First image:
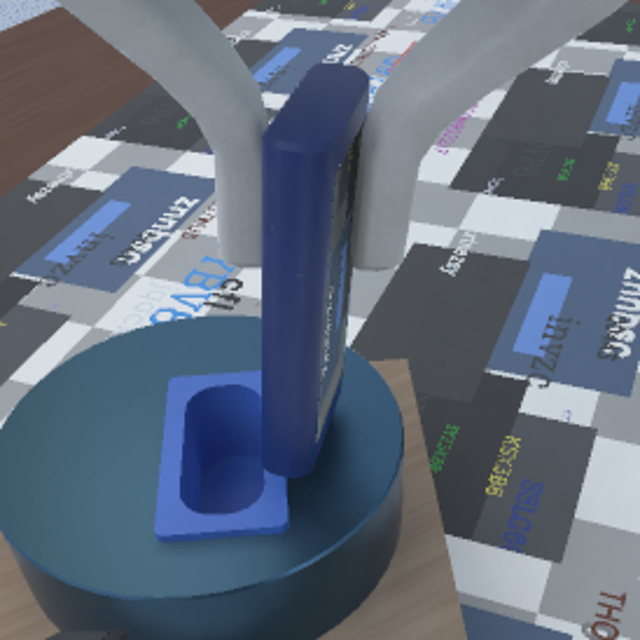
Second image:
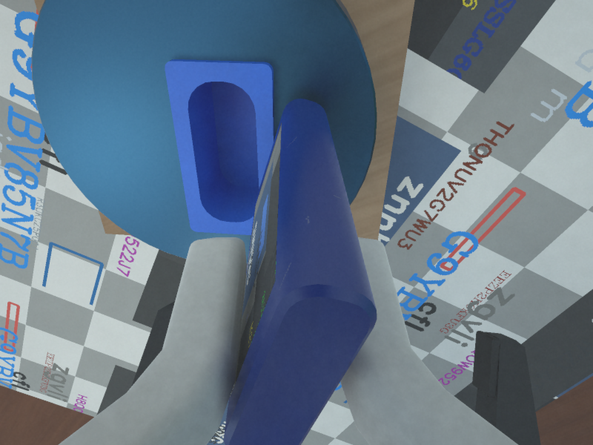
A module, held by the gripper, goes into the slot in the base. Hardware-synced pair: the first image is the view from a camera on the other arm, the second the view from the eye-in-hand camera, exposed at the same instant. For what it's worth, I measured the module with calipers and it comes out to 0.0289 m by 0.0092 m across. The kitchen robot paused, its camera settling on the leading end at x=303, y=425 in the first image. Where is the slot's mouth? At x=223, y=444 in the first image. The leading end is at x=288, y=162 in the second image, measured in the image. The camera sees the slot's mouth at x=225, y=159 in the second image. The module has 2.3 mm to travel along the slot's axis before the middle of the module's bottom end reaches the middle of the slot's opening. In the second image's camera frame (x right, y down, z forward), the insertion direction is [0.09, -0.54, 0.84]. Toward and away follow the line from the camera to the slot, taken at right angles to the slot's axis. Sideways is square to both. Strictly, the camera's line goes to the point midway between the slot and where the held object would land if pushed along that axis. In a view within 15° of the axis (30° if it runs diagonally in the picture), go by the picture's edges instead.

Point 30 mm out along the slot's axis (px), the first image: x=196, y=301
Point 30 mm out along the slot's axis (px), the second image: x=182, y=232
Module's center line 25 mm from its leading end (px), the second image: x=289, y=225
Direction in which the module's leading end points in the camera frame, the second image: [-0.02, -0.55, 0.84]
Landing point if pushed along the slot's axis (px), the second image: x=290, y=158
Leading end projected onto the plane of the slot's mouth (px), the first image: x=304, y=434

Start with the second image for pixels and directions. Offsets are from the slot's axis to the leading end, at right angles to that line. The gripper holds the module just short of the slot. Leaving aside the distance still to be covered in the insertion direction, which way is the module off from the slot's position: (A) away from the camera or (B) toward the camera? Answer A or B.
B

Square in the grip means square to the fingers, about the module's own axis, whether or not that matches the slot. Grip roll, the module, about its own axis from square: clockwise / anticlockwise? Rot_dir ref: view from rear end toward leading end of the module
Clockwise

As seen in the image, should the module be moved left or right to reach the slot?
Left

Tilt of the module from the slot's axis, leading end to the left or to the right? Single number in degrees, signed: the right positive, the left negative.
-6

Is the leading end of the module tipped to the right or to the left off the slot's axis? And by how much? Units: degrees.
Left, 6°

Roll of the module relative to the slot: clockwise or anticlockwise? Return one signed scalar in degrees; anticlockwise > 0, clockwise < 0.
-17

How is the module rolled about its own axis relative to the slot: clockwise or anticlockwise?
Clockwise

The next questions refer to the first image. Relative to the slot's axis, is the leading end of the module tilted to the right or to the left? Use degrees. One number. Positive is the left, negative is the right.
+6

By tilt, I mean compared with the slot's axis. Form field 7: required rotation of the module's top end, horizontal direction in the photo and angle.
Left, 6°

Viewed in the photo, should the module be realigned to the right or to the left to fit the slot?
Left

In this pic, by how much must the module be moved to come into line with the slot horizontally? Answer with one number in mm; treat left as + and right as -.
+14.8 mm
